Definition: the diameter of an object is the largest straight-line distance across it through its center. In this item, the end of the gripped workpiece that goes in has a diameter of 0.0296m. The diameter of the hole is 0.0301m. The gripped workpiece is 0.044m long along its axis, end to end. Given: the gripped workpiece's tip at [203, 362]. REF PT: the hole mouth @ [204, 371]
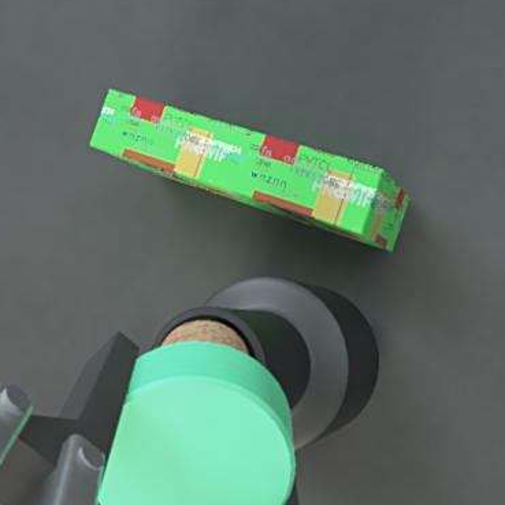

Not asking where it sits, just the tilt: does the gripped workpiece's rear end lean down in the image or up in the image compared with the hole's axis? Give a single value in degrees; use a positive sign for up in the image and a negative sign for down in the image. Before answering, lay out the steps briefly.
Leading end at [203, 362]
30 mm back along its center line: [196, 429]
If it were straight, that would be at [150, 366]
The difference has a component of 67.4 px down in the image
At about 4.73 px/mm, that's 67.4 / 4.73 = 14.2 mm
Its rear end leans asin(14.2 / 30) = 28° that way, so its leading end points up in the image
=> -28

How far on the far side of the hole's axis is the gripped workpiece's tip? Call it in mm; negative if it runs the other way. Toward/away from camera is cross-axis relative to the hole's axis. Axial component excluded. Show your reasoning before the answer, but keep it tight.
Leading end at [203, 362], hole at [204, 371]
Gap along the axis ≈ 9.5 mm
Pushed straight in, it lands at [217, 360]
Its miss has a component of 14.0 px closer to the camera
Scale that way ≈ 3.5 px/mm
Offset = 14.0 / 3.5 = 4.0 mm
=> -4.0

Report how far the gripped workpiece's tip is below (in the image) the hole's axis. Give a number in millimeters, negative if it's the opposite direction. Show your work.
Leading end at [203, 362], hole at [204, 371]
Gap along the axis ≈ 9.5 mm
Pushed straight in, it lands at [217, 360]
Its miss has a component of 9.6 px up in the image
Scale that way ≈ 3.85 px/mm
Offset = 9.6 / 3.85 = 2.5 mm
=> -2.5

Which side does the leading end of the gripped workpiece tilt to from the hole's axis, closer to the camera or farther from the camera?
Farther
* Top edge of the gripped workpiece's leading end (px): [197, 320]
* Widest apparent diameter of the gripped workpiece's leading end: 91 px
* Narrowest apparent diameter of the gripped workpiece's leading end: 81 px
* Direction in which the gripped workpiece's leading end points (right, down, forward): [-0.01, -0.28, 0.96]
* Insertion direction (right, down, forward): [0.32, 0.16, 0.93]
